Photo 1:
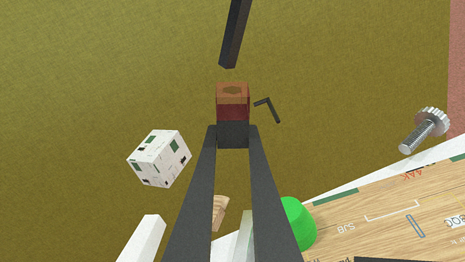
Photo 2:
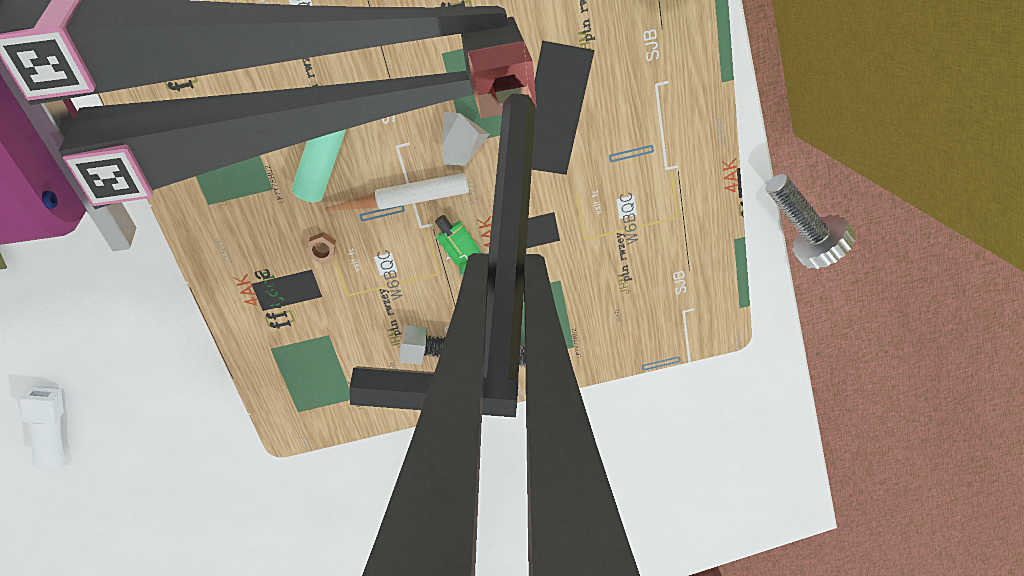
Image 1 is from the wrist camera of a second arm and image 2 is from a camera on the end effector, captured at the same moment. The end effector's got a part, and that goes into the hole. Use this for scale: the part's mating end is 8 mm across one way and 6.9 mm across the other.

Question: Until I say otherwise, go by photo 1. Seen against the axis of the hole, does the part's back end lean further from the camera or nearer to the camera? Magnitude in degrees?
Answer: Nearer, 16°
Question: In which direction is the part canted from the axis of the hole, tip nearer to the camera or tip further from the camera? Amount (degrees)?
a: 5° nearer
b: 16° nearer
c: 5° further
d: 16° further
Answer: d
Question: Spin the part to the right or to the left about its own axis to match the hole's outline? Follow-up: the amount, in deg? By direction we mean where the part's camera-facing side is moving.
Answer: Right, 7°
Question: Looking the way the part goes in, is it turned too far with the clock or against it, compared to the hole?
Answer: With it
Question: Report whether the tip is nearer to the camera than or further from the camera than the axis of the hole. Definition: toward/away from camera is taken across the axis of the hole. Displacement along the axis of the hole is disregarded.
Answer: Further
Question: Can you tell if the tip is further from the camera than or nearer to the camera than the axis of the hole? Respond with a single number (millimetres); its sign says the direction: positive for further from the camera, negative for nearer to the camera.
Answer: 1.4
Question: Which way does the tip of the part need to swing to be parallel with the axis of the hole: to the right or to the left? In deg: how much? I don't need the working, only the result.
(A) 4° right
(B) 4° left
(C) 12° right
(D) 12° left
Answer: C
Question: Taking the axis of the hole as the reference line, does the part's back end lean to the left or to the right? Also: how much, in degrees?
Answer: Right, 12°
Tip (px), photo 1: (226, 64)
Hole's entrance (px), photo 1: (232, 89)
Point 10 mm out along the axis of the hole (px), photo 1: (232, 66)
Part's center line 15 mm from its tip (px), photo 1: (234, 31)
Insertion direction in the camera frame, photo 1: [0.00, 0.85, 0.53]
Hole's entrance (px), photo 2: (506, 90)
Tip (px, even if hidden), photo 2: (519, 103)
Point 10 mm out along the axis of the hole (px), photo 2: (514, 111)
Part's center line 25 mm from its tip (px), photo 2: (513, 182)
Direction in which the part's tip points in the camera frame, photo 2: [0.06, -0.85, 0.52]
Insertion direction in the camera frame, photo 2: [-0.20, -0.70, 0.68]
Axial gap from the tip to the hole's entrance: 10.2 mm
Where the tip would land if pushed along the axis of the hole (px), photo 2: (511, 81)
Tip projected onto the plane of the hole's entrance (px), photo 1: (227, 87)
